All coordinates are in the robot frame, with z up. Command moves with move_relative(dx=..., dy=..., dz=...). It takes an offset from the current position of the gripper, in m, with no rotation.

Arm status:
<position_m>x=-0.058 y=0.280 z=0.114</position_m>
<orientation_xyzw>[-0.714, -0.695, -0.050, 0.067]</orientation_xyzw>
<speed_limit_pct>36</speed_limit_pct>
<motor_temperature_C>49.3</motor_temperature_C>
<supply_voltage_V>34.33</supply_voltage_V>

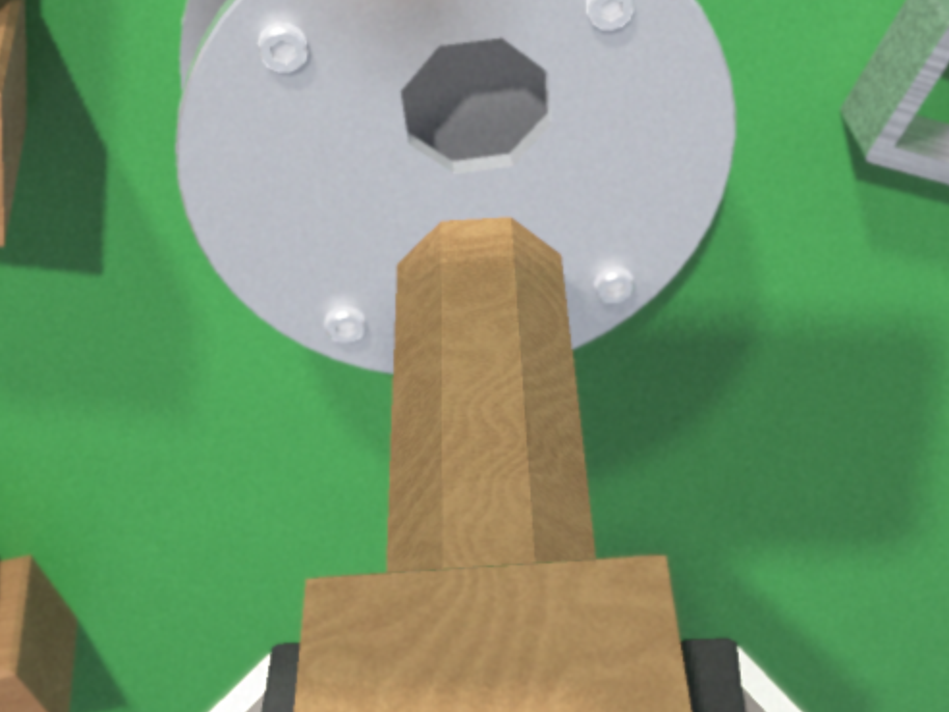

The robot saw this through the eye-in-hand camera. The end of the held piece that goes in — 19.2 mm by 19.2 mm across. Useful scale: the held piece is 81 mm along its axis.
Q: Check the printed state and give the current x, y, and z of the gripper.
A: x=-0.058 y=0.280 z=0.114
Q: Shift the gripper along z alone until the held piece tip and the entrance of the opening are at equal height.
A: move_relative(dx=0.000, dy=0.000, dz=-0.032)
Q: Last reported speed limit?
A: 36%
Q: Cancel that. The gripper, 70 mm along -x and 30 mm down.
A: move_relative(dx=-0.070, dy=0.000, dz=-0.030)
